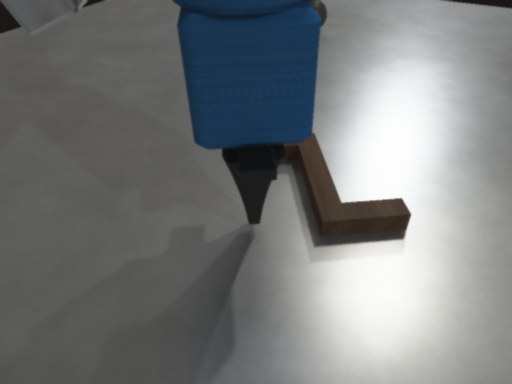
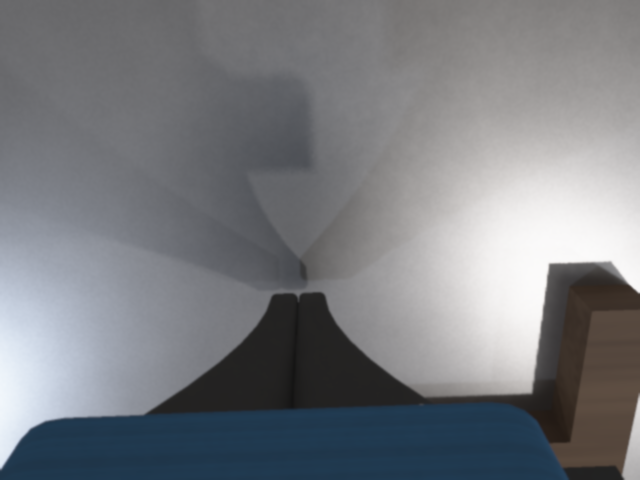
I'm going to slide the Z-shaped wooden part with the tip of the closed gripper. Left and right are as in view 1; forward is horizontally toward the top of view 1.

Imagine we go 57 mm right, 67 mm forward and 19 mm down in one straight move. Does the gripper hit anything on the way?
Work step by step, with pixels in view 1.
Path of the gripper's tip: (253, 218) to (326, 176)
Height above the table: 7 mm to -12 mm
After 34 mm, a finger hits the table at (280, 195).
Answer: Yes.
